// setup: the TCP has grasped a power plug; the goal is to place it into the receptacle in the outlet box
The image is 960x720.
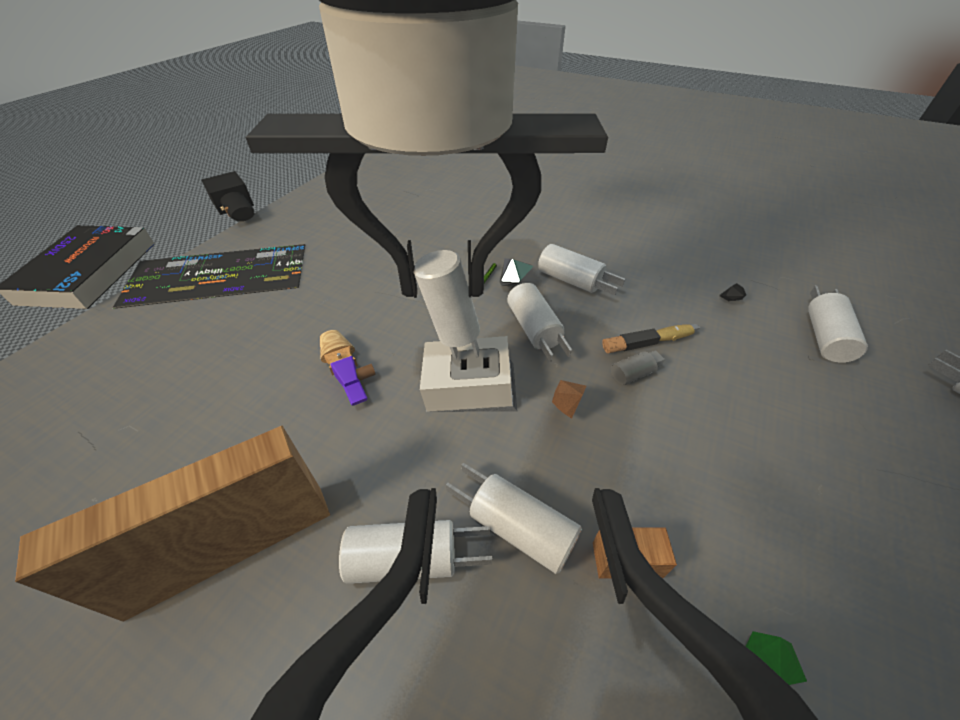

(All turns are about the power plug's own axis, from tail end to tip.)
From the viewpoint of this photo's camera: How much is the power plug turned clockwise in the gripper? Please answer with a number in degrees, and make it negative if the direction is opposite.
5

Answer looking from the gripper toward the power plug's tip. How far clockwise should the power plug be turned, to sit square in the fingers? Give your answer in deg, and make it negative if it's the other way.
-5

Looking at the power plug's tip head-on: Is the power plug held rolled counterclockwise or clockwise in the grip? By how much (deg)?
5° counterclockwise
